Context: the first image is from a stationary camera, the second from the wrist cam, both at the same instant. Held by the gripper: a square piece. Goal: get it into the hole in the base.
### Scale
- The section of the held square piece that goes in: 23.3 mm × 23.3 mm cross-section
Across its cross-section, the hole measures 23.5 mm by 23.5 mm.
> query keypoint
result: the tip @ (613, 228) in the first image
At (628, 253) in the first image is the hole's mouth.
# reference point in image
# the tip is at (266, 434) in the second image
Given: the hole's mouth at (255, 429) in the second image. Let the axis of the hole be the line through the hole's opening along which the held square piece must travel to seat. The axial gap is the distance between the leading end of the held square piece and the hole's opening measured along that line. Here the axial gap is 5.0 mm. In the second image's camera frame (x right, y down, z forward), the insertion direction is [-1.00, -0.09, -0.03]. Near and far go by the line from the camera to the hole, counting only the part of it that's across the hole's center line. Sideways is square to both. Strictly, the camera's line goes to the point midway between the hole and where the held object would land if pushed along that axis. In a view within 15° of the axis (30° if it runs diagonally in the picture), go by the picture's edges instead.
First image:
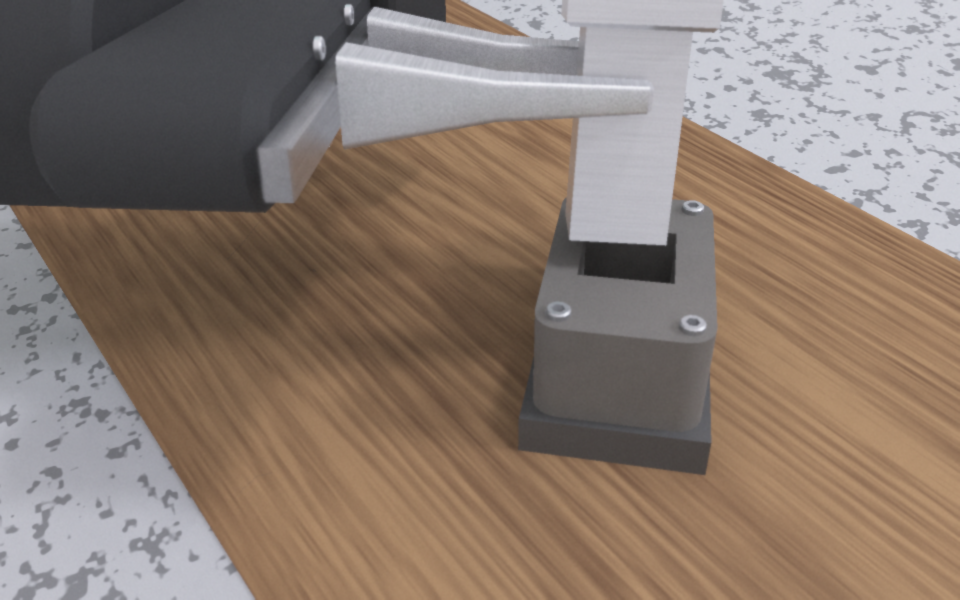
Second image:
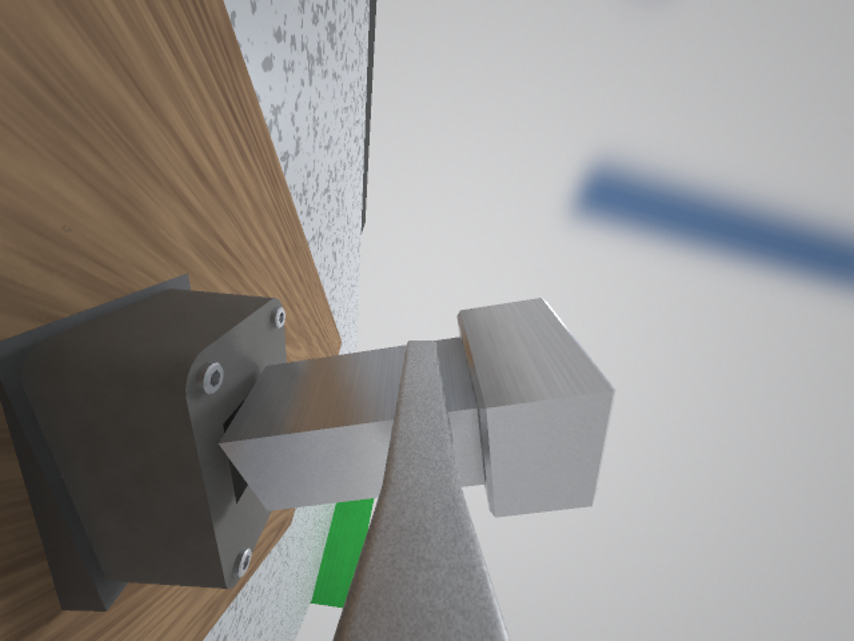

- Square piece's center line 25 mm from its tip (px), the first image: (623, 130)
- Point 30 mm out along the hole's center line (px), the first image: (639, 144)
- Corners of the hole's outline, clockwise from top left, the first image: (586, 226), (676, 233), (674, 284), (577, 274)
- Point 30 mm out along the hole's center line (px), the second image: (373, 439)
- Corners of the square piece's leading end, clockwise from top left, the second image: (265, 365), (298, 428), (267, 511), (218, 443)
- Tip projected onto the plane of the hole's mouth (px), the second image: (245, 432)
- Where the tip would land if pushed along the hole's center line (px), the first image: (611, 245)
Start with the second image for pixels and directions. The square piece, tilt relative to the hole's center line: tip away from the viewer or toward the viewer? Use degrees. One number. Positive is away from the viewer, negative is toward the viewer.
+9.9
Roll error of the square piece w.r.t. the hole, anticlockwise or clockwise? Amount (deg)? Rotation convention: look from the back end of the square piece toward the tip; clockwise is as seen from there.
8.5 degrees anticlockwise
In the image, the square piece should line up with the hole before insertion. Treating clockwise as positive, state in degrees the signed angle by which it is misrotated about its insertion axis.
-8.5°
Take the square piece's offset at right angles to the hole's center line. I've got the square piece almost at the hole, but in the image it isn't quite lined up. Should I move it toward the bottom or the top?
top
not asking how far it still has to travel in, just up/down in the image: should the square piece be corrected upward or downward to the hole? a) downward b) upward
b
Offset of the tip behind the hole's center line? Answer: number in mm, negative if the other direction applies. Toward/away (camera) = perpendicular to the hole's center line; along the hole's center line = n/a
-5.3
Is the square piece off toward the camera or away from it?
toward
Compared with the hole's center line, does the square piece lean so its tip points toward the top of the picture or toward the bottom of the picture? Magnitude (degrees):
11.1 degrees down
